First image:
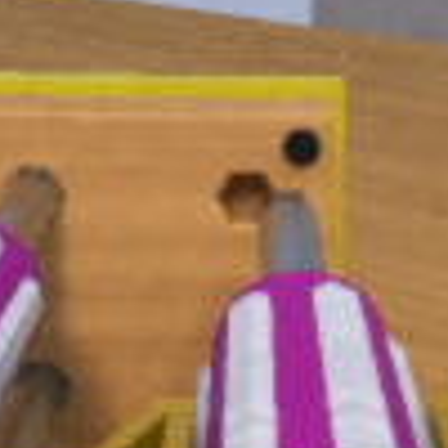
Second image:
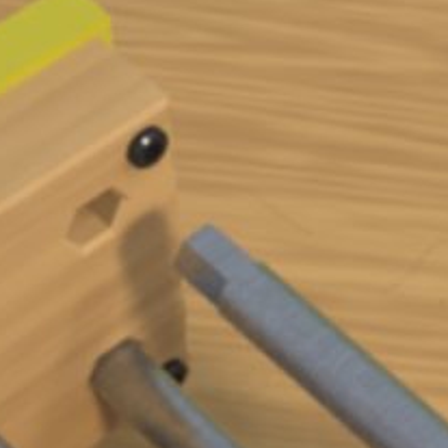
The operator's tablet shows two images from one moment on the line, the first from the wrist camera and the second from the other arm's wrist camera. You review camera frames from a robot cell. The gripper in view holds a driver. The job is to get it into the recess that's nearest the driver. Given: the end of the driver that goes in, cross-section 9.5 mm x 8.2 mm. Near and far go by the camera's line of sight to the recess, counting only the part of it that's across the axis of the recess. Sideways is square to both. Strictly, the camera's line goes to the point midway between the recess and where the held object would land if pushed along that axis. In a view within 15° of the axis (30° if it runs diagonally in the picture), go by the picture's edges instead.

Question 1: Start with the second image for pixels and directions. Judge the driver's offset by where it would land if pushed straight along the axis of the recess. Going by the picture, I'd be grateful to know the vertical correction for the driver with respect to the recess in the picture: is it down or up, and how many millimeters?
Down, 7 mm
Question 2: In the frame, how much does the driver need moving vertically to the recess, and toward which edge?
7 mm, toward the bottom edge
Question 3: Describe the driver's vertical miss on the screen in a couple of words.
Too far up
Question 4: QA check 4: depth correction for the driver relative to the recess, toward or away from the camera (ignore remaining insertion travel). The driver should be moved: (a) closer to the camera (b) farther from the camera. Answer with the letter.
a
